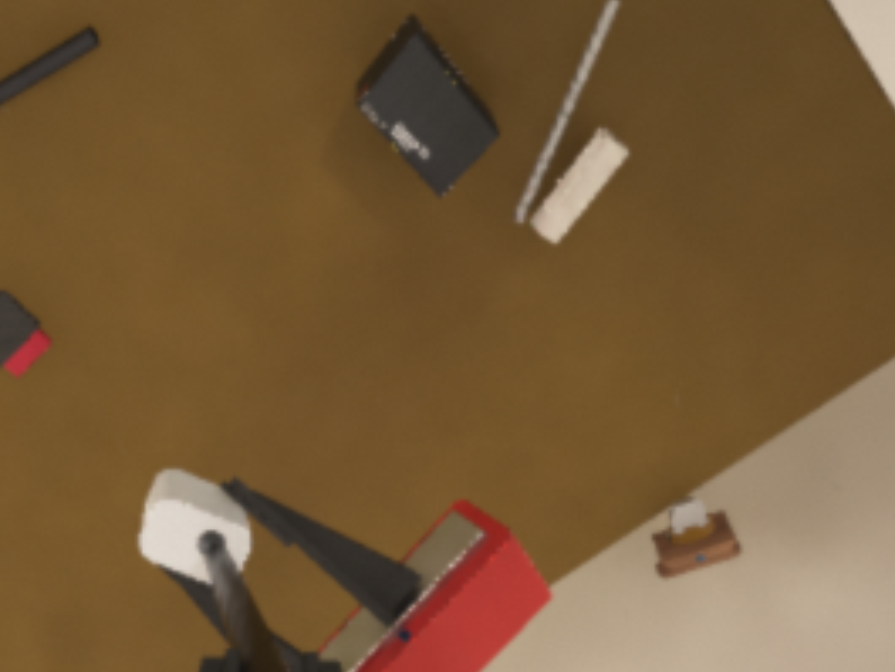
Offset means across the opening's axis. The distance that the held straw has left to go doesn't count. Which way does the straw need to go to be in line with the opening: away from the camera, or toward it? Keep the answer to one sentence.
It needs to go toward the camera.

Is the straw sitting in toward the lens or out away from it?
out

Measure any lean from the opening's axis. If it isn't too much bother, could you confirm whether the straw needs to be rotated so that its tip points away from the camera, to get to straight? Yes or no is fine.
No

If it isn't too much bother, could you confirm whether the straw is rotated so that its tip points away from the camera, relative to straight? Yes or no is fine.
Yes

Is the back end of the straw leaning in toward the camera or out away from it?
toward

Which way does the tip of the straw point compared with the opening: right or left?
Left

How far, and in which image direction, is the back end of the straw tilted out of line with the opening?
3.0° to the right

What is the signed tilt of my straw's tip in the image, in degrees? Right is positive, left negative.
-3.0°
